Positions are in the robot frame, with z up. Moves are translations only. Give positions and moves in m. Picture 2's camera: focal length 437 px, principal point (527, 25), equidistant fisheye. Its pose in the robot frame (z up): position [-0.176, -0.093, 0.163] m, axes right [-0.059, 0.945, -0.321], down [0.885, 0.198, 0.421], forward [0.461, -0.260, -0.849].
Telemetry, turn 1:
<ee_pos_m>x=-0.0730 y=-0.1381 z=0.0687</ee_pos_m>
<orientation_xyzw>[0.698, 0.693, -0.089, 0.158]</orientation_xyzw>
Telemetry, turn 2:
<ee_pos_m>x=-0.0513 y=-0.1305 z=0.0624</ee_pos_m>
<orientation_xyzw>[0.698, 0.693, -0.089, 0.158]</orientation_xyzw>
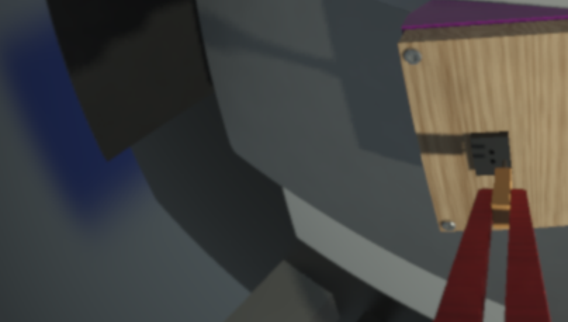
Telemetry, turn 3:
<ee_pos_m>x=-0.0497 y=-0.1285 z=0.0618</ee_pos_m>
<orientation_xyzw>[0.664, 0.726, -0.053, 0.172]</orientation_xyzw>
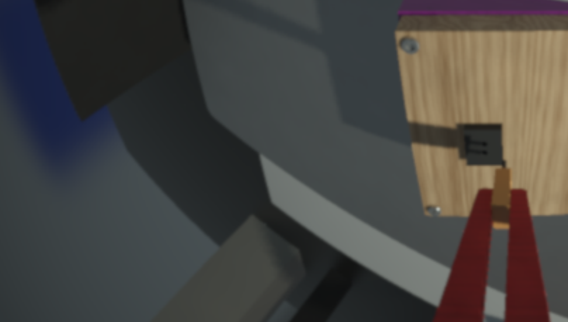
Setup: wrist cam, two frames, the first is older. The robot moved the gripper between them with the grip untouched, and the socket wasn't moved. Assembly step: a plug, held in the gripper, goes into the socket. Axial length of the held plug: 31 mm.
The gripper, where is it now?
x=-0.0497 y=-0.1285 z=0.0618
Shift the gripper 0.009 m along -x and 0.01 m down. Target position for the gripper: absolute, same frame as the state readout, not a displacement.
x=-0.0587 y=-0.1285 z=0.0518
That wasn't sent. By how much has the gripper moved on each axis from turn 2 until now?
x=0.0016 y=0.0020 z=-0.0006
